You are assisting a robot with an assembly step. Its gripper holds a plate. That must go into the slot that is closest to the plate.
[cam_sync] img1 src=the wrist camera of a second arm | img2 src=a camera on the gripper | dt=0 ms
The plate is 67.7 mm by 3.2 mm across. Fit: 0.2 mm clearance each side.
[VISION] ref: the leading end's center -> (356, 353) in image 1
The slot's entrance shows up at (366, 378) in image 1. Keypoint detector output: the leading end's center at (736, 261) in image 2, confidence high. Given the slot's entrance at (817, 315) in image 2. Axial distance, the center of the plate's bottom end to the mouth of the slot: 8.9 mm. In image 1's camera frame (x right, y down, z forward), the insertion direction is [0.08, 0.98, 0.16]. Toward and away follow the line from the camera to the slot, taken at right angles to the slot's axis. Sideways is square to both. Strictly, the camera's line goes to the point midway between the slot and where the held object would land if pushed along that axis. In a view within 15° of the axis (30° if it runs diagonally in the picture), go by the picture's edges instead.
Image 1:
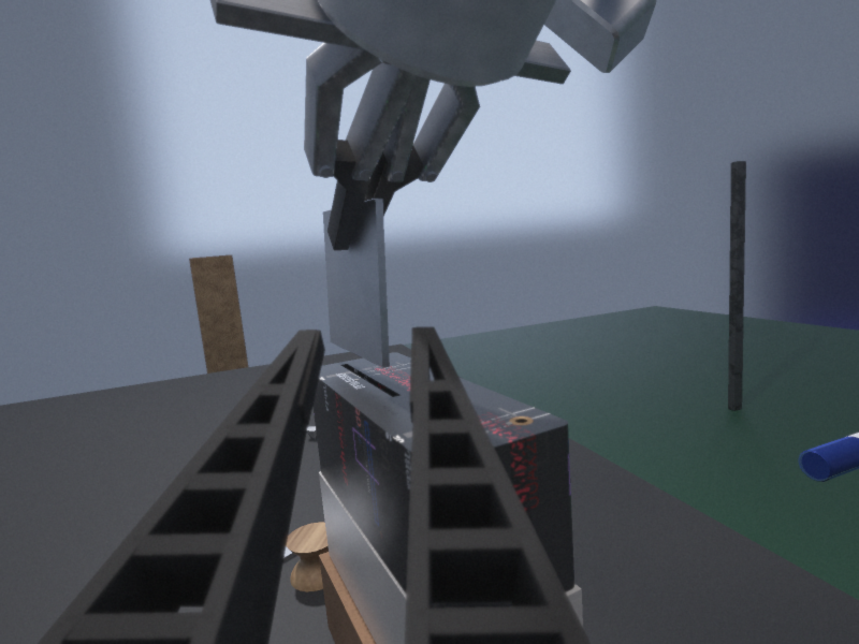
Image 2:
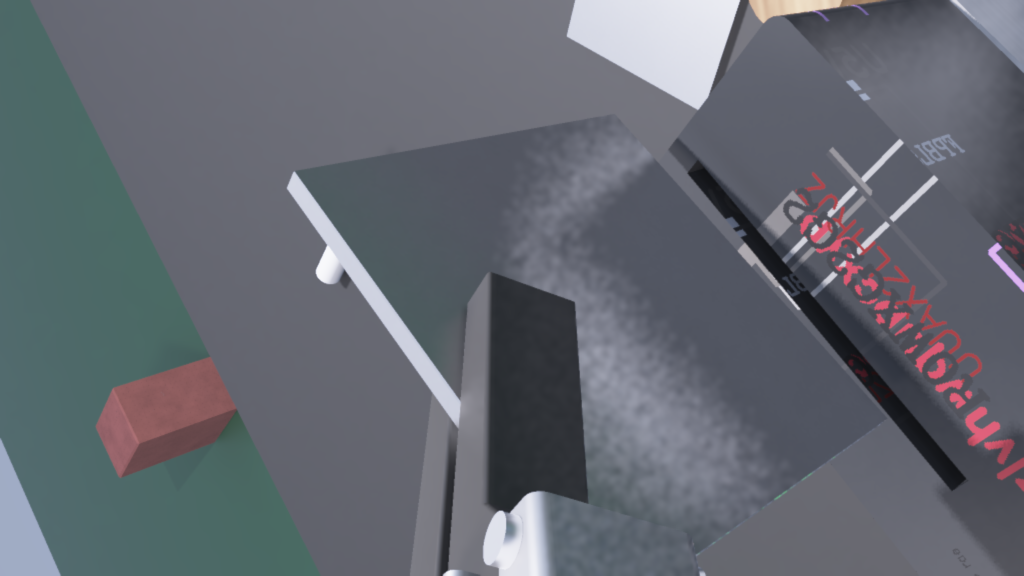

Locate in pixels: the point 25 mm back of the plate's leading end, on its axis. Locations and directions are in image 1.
(353, 299)

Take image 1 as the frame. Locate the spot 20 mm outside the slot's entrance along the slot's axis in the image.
(362, 333)

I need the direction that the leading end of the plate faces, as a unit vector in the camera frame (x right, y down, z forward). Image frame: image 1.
[0.03, 0.99, 0.15]

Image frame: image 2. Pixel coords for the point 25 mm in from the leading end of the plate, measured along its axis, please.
(645, 297)

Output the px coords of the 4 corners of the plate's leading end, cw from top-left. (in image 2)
(615, 113), (888, 418), (874, 429), (606, 126)

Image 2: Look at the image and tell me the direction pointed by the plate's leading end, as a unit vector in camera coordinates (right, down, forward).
[0.69, -0.23, 0.68]

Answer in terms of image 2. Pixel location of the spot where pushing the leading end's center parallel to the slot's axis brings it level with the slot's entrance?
(767, 249)

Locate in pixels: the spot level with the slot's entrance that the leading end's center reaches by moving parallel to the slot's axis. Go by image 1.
(358, 371)

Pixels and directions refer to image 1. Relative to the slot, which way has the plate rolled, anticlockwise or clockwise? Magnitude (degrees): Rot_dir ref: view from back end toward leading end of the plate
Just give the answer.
2° anticlockwise

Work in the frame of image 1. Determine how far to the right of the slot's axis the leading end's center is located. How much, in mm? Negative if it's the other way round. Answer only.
-3.4

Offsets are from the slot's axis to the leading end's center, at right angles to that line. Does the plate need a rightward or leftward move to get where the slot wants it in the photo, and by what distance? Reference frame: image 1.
Rightward, 3.4 mm

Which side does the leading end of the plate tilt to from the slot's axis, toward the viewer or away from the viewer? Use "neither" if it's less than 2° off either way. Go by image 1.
neither

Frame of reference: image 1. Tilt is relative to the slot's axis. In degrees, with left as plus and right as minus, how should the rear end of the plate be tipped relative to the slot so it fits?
+3°

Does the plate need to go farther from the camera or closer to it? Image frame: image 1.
Closer to the camera, by 13.5 mm.

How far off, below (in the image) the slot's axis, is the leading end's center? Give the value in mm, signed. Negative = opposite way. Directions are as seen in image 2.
-13.5

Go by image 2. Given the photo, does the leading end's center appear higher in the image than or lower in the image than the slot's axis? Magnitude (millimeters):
13.5 mm higher
